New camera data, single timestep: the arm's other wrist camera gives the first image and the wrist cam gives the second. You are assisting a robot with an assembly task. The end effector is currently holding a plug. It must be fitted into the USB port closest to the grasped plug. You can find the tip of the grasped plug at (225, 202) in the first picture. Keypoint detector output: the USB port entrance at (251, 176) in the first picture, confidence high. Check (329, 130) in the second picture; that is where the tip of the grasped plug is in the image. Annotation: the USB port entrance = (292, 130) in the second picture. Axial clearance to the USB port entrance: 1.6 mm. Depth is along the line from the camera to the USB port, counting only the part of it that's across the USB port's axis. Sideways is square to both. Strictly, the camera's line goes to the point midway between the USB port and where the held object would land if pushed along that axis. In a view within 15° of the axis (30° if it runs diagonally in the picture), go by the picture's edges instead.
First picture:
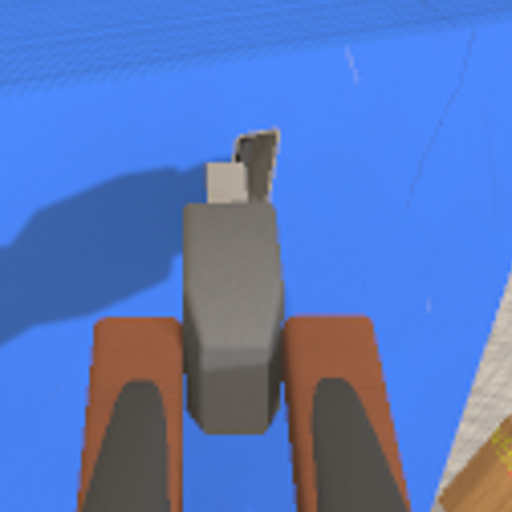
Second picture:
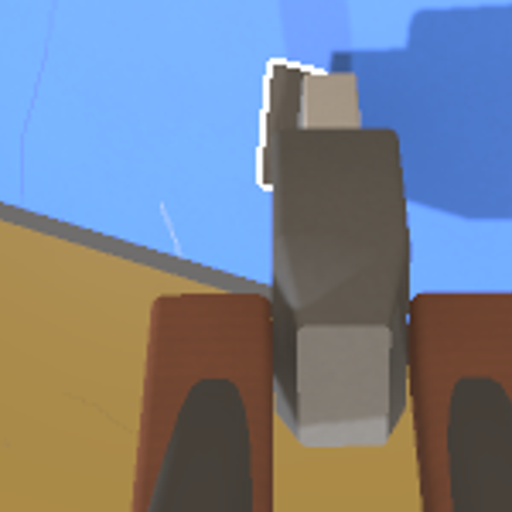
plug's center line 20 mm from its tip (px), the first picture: (230, 312)
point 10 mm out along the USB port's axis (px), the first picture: (288, 229)
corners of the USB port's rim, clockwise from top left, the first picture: (238, 137), (277, 130), (264, 212), (226, 219)
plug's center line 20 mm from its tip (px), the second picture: (337, 278)
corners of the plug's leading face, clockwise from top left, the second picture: (303, 72), (356, 71), (355, 185), (304, 186)
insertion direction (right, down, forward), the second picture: [0.39, -0.38, 0.84]
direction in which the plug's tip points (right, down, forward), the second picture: [0.02, -0.51, 0.86]
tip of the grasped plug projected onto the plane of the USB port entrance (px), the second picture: (335, 122)
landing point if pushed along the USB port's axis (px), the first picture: (220, 194)

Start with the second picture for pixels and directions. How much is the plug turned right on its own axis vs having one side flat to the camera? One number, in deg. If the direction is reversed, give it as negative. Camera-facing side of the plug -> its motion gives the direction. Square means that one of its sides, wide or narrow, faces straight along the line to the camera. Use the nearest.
+3

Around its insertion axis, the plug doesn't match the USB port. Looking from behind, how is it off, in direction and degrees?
Counter-clockwise by 5°

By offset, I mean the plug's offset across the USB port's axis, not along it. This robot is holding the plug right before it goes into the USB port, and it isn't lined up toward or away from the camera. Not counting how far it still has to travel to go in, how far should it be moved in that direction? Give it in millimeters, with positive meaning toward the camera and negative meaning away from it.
-4 mm

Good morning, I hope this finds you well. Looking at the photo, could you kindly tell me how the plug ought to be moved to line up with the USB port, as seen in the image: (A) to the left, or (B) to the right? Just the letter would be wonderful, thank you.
A

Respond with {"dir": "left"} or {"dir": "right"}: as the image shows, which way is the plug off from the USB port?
{"dir": "right"}

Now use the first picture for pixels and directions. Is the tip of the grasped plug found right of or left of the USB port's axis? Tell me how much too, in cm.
0.4 cm left

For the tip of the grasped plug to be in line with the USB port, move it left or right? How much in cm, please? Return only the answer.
0.4 cm right

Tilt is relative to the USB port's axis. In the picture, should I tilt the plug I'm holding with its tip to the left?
Yes

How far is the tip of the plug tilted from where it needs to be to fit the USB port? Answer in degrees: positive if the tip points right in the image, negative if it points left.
+16°
